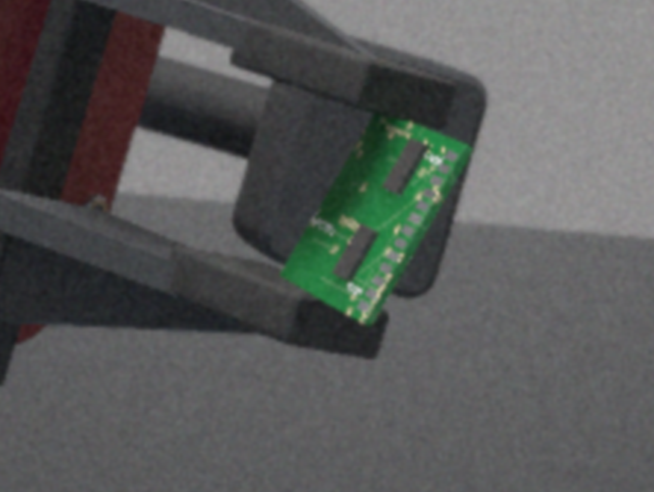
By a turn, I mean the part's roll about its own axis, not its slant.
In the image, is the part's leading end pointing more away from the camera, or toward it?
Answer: toward
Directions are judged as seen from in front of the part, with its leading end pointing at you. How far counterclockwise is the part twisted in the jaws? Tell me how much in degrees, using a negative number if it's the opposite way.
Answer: -15
